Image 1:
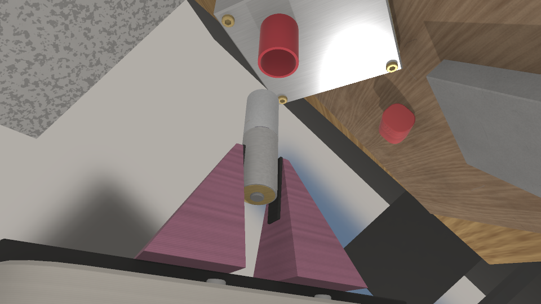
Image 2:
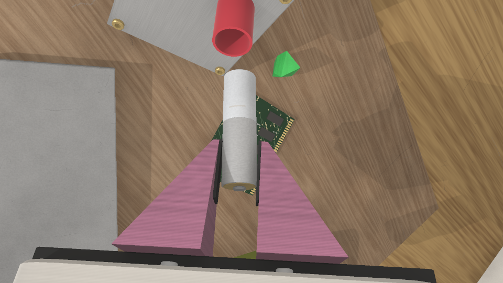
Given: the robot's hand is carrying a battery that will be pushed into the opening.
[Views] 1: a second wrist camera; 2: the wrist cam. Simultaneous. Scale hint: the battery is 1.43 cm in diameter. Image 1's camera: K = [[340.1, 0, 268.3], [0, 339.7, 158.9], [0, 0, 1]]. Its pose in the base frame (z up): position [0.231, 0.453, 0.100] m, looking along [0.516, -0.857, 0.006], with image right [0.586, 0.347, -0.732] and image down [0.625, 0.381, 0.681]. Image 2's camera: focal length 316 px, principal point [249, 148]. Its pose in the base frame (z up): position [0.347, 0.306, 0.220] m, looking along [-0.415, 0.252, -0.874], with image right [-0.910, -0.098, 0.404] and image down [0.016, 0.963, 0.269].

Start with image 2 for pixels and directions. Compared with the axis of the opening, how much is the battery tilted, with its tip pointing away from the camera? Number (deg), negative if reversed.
-7

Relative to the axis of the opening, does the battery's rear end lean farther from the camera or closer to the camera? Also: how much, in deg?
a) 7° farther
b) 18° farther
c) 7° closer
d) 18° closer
a

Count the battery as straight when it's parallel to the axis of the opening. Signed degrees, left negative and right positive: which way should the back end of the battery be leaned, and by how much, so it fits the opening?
-4°

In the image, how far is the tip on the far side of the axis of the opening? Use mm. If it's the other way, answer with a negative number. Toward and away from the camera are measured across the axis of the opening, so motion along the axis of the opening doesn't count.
-3.6

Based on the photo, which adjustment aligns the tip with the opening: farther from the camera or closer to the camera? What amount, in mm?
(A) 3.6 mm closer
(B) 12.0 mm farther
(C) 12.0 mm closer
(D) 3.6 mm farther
D

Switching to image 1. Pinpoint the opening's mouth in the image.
[278, 63]

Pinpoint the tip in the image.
[262, 100]

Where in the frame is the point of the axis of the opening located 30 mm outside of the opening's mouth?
[276, 111]

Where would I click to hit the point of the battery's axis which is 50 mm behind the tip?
[257, 195]

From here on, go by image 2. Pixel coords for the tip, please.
[239, 77]

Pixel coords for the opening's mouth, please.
[232, 42]

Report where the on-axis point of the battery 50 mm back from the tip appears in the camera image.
[239, 186]

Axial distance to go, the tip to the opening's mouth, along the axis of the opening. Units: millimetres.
24.0 mm

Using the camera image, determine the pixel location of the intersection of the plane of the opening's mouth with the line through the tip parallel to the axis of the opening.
[243, 38]

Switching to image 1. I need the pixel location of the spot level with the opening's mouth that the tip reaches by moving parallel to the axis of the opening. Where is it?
[265, 62]
